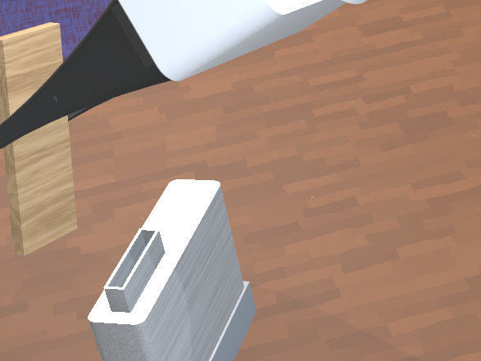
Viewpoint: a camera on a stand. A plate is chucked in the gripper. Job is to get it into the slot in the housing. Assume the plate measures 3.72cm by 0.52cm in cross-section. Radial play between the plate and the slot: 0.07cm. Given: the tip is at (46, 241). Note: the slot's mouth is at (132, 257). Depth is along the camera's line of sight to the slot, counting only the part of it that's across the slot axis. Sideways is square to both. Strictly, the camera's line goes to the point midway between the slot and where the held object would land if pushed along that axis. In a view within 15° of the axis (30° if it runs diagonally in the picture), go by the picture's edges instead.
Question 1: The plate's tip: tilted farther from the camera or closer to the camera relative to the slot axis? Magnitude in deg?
14° closer

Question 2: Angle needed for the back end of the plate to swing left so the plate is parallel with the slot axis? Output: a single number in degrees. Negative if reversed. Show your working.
Tip at (46, 241)
50 mm back along its center line: (35, 127)
If it were straight, that would be at (13, 142)
The difference has a component of 25.3 px right
At about 2.54 px/mm, that's 25.3 / 2.54 = 10.0 mm
Its back end leans asin(10.0 / 50) = 12° that way, so its tip points left
Final answer: 12

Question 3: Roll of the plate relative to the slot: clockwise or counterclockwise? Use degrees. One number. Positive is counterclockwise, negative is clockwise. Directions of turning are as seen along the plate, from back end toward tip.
-8

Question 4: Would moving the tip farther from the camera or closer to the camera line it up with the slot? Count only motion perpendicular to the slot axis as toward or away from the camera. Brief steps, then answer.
Tip at (46, 241), slot at (132, 257)
Gap along the axis ≈ 8.0 mm
Pushed straight in, it lands at (51, 256)
Its miss has a component of 25.0 px farther from the camera
Scale that way ≈ 1.34 px/mm
Offset = 25.0 / 1.34 = 18.7 mm
Final answer: closer
